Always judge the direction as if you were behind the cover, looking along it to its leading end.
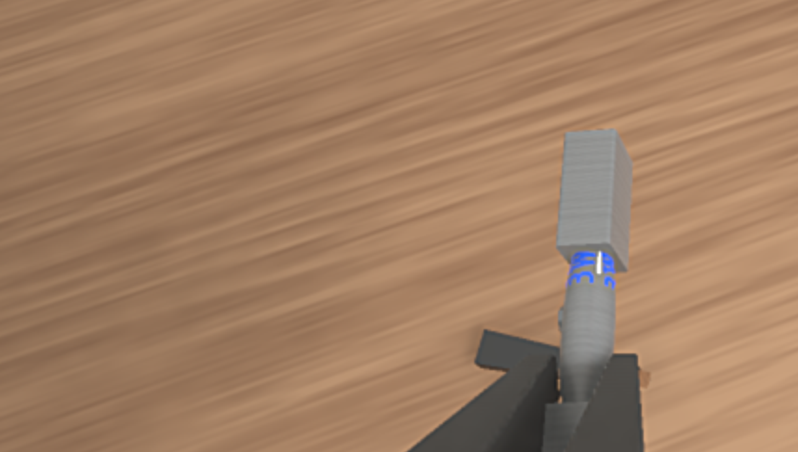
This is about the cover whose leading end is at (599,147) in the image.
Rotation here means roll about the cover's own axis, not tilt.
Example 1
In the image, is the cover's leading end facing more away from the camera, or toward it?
Away
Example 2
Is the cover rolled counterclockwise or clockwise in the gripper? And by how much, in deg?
6° counterclockwise
